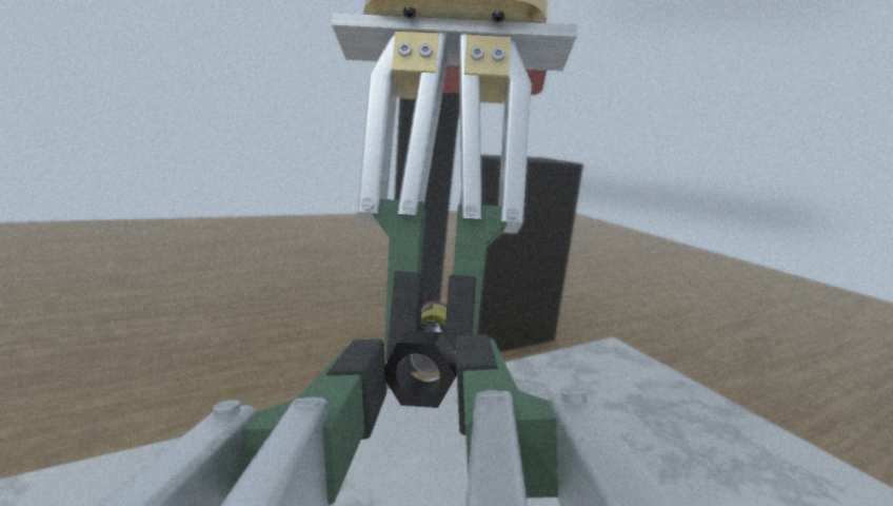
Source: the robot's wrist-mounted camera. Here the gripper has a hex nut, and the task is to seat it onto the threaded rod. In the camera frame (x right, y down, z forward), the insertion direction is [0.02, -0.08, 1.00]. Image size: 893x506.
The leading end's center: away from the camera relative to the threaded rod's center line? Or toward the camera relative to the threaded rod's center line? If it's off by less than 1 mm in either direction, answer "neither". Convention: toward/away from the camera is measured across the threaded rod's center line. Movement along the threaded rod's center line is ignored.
Toward

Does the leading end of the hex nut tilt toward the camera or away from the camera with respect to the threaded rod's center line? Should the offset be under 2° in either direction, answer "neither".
Toward

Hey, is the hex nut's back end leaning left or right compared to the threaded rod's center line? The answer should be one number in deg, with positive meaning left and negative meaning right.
9

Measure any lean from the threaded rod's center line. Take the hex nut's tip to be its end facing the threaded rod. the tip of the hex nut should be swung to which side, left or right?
left
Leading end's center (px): [426, 361]
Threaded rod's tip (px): [428, 356]
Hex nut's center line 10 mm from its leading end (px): [417, 375]
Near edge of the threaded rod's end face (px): [431, 340]
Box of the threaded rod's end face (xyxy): [411, 339, 445, 373]
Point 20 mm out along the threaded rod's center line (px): [424, 378]
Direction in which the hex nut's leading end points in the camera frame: [0.19, -0.16, 0.97]
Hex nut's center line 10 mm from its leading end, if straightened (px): [424, 372]
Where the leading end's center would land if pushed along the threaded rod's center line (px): [428, 351]
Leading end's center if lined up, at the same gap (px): [426, 367]
